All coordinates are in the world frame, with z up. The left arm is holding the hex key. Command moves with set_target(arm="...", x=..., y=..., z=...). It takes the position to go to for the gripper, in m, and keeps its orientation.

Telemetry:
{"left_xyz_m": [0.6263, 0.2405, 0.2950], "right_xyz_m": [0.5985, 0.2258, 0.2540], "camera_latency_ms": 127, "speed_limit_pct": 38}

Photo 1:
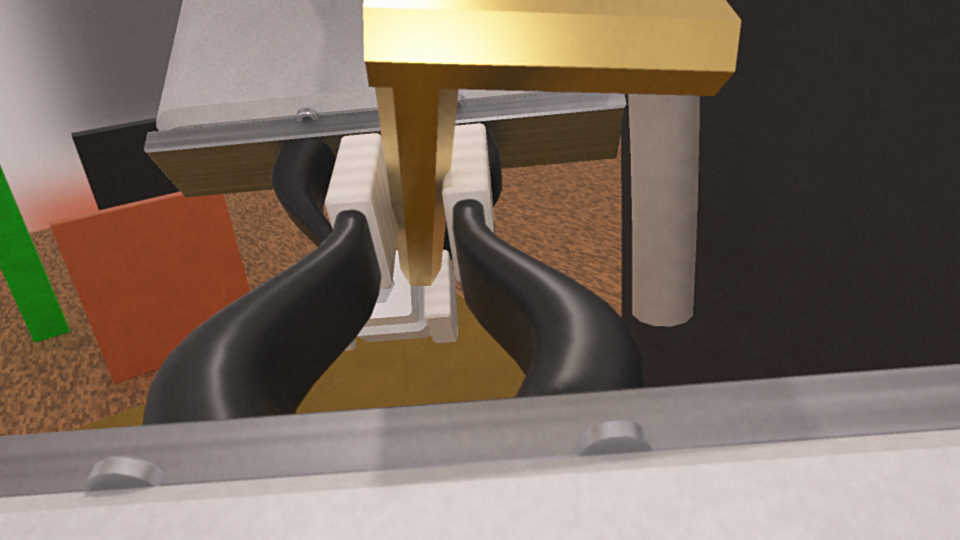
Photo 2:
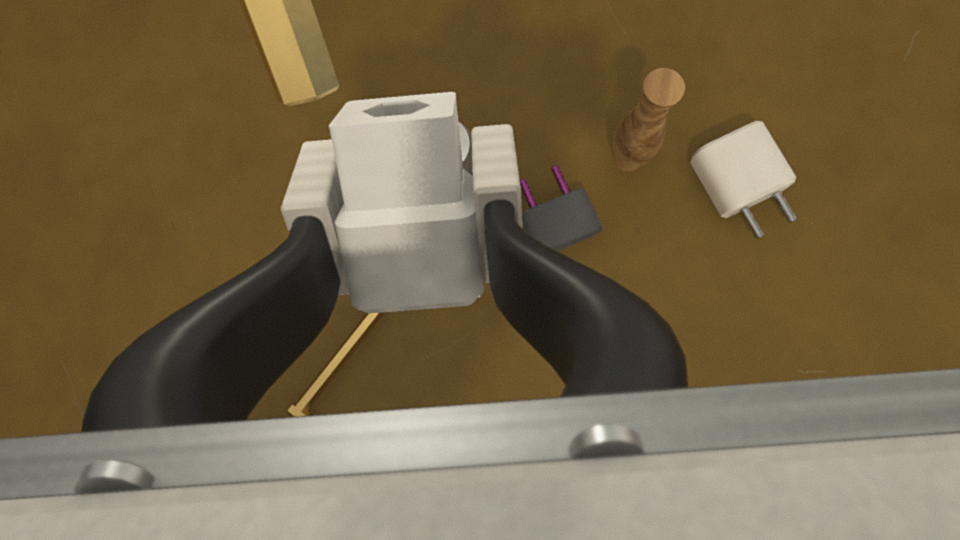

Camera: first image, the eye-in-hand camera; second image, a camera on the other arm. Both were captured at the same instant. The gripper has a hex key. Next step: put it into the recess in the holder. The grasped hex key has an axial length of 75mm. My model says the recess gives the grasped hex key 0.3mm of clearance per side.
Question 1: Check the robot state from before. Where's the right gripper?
[0.5985, 0.2258, 0.2540]
